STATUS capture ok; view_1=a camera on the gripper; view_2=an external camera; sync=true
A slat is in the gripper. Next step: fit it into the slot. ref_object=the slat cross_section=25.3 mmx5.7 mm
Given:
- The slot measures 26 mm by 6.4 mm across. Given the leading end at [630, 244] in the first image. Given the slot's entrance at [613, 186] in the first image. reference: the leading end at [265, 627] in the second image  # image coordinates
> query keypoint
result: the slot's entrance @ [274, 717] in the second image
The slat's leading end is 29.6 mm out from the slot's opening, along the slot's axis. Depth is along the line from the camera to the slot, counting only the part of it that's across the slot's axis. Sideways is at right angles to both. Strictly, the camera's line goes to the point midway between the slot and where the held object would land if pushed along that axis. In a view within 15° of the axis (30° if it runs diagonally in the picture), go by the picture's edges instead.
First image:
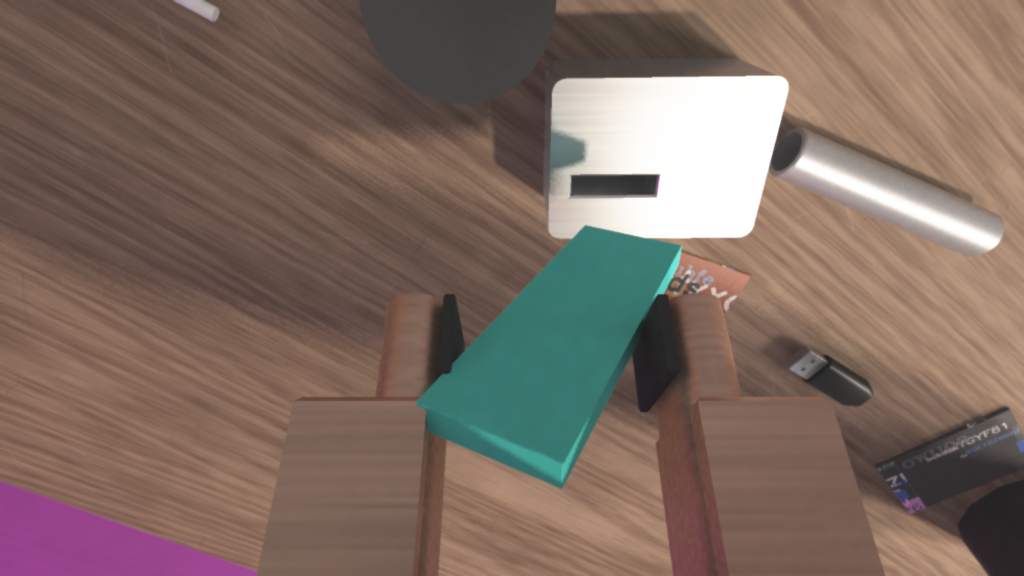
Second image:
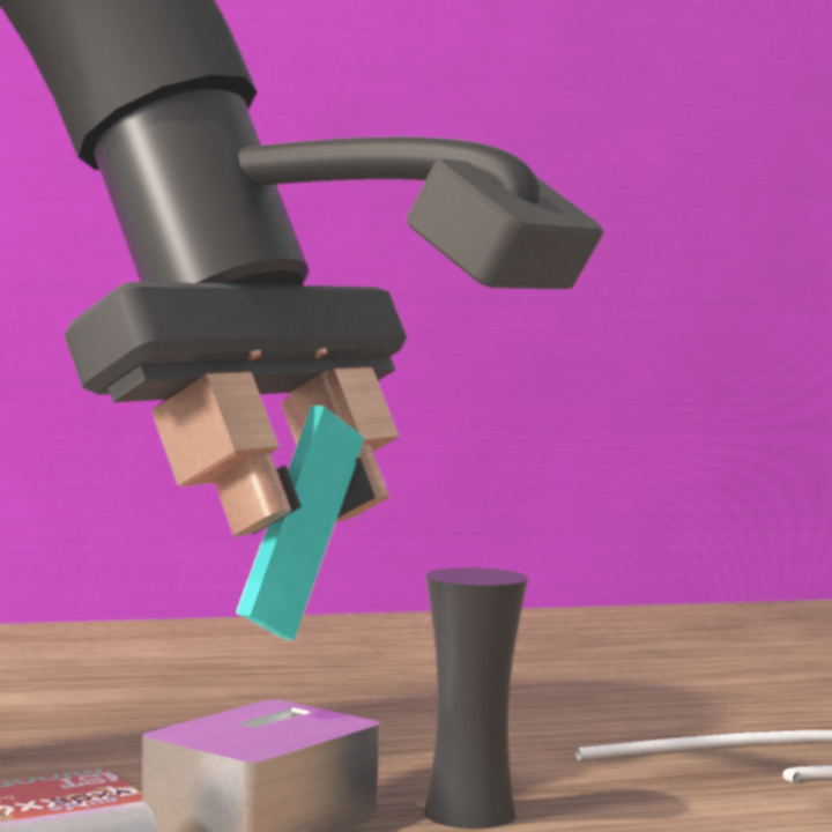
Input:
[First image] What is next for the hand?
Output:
Tilt the slat's tail end 24° right and 14° farther from the camera, pivoting on its leading end. Shift the slat 2 mm right and 4 mm closer to the camera. Then push it straight in.
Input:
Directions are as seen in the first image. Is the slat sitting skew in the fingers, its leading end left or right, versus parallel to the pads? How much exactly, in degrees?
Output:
Right, 28°
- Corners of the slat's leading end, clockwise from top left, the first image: [585, 224], [682, 244], [678, 265], [583, 244]
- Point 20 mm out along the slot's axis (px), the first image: [626, 213]
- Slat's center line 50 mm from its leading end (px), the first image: [552, 352]
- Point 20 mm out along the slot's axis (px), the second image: [275, 657]
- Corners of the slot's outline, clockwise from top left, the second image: [240, 723], [292, 708], [306, 712], [254, 727]
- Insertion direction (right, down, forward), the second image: [-0.03, 1.00, 0.08]
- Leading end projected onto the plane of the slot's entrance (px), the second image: [264, 715]
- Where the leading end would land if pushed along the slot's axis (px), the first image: [612, 200]
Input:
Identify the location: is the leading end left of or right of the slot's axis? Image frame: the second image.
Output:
Left
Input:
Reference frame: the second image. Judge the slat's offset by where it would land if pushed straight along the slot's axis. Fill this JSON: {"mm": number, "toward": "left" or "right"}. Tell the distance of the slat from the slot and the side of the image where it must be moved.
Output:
{"mm": 3, "toward": "right"}
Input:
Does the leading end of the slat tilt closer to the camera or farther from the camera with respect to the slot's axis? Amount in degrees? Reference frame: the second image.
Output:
Closer, 21°
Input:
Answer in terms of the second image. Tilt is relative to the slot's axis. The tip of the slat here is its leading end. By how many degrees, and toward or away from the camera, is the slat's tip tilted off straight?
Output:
21 degrees, toward the camera.
